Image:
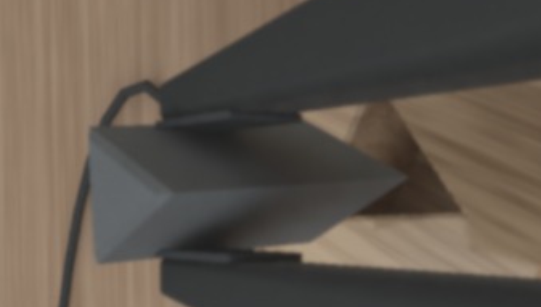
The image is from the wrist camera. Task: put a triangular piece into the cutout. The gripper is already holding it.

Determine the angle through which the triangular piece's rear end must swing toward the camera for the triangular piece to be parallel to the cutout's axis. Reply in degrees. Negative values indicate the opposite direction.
1
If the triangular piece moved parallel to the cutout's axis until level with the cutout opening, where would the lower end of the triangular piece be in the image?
(377, 179)
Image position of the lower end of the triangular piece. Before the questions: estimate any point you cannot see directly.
(343, 179)
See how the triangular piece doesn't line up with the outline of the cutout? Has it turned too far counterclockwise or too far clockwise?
counterclockwise
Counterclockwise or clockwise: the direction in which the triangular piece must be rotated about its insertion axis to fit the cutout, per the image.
clockwise
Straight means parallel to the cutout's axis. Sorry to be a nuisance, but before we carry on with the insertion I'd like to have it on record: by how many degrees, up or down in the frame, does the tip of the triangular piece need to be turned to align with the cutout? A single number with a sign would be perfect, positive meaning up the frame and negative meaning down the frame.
-2°
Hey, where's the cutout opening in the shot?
(377, 170)
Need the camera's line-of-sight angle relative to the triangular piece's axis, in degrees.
41°
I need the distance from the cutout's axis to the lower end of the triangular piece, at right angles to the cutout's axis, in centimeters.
0.2 cm
